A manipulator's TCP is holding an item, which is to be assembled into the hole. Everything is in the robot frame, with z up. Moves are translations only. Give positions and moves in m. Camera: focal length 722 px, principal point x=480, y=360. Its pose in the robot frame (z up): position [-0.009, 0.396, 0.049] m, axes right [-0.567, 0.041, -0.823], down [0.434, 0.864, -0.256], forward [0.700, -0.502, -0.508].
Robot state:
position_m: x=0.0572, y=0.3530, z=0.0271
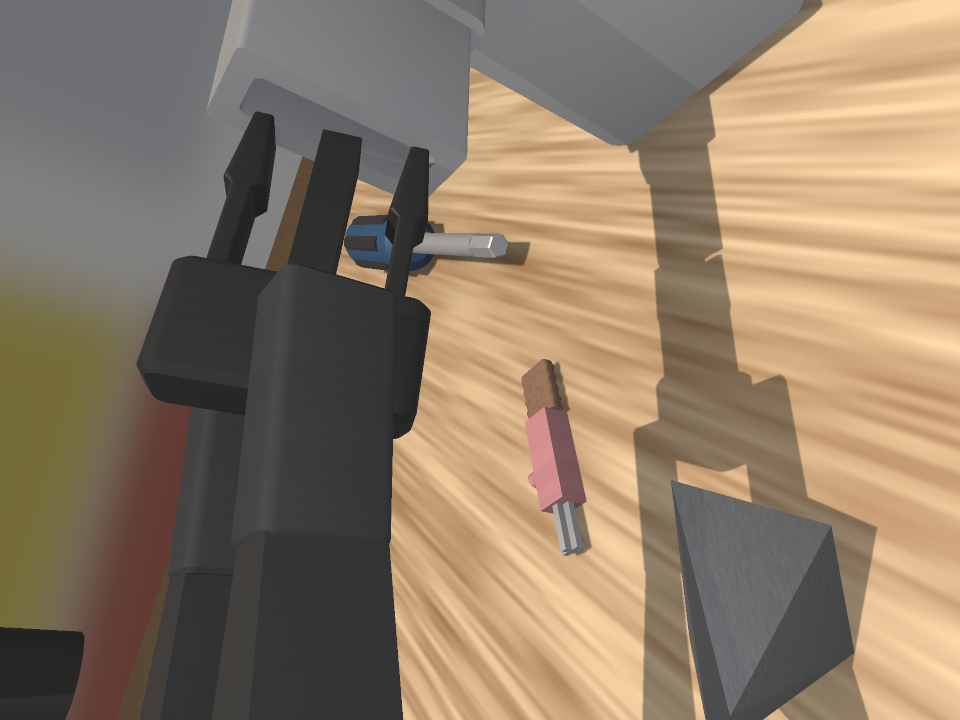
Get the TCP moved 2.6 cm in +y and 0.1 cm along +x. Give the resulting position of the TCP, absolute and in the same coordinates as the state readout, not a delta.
x=0.0582, y=0.3790, z=0.0271
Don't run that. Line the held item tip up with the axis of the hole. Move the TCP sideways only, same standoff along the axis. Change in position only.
x=-0.0008, y=0.0001, z=0.0006
